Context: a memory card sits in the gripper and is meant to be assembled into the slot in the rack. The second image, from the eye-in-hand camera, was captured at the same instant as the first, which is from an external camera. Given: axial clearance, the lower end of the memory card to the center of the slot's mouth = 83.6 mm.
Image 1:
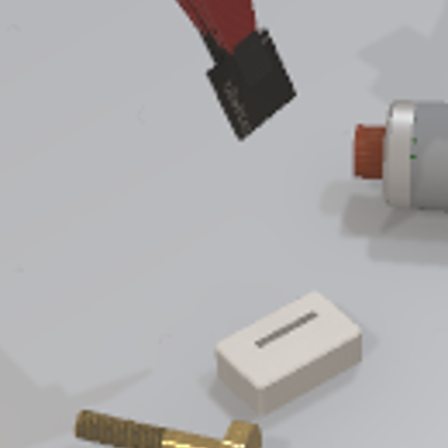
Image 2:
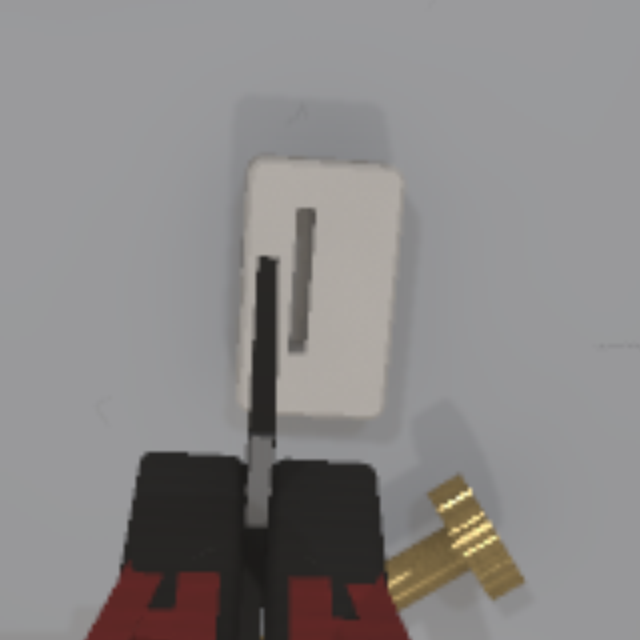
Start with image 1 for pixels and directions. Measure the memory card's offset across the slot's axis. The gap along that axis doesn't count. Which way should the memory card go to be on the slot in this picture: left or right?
right
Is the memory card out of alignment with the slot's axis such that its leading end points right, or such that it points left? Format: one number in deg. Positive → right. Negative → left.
15.8
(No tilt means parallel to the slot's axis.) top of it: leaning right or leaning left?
left
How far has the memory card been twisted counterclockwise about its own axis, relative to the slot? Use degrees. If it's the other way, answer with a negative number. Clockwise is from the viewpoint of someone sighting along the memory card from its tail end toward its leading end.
0.2
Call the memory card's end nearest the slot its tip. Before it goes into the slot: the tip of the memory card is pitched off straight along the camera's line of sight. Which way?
Away from the lens
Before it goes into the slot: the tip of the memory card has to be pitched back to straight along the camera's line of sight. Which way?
Toward the lens
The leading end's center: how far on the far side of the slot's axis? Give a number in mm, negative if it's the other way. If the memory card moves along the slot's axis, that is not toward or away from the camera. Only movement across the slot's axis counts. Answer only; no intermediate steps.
10
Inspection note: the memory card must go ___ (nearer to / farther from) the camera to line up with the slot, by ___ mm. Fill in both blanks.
Nearer to, 10 mm
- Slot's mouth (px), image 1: (287, 329)
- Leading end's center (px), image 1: (267, 117)
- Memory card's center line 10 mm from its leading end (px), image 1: (258, 96)
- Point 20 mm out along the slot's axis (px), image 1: (284, 285)
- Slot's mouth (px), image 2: (301, 282)
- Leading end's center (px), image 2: (261, 361)
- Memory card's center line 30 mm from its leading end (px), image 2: (254, 540)
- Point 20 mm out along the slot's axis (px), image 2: (309, 301)
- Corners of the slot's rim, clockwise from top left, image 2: (297, 207), (316, 209), (306, 354), (287, 353)
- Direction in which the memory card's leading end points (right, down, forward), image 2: [0.00, -0.58, 0.81]
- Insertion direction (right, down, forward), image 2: [-0.06, -0.31, 0.95]
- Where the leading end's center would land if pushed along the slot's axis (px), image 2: (247, 259)
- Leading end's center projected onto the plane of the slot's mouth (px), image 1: (278, 309)
